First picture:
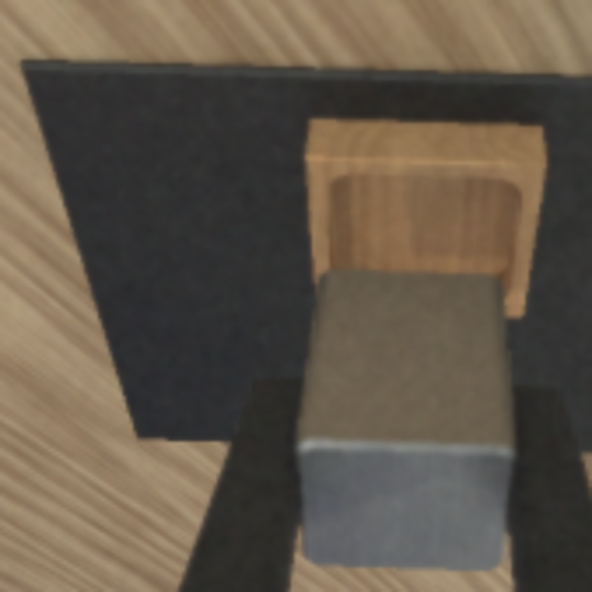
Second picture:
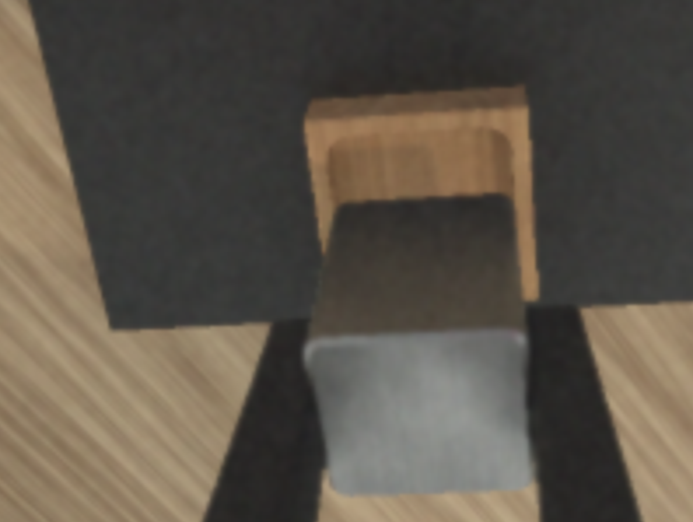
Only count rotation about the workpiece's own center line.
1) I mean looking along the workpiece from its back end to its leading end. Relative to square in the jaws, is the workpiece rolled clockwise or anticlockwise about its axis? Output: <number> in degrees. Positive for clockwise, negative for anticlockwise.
0
